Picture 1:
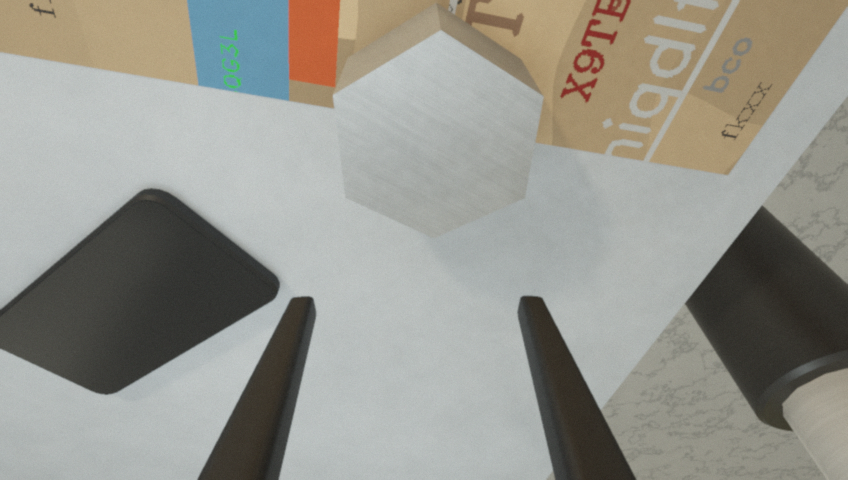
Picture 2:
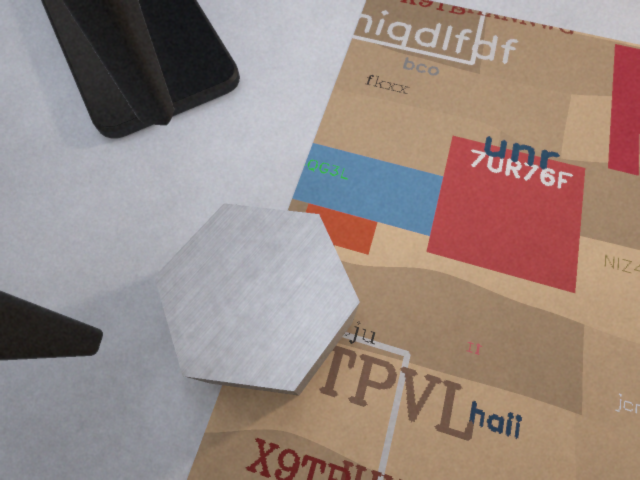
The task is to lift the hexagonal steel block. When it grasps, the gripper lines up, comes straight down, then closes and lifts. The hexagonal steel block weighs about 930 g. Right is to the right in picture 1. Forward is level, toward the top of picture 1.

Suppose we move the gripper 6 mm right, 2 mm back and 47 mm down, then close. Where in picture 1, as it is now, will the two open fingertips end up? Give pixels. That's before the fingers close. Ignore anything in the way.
[352, 218] and [509, 218]

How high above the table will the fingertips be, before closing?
25 mm

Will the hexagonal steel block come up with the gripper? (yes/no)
no
